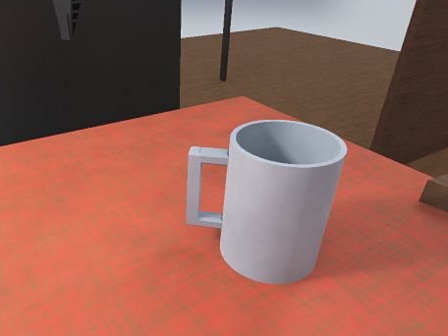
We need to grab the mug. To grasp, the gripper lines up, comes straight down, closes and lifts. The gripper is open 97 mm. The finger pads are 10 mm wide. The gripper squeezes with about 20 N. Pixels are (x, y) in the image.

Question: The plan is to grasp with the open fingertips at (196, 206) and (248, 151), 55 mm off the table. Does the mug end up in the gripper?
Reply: Yes
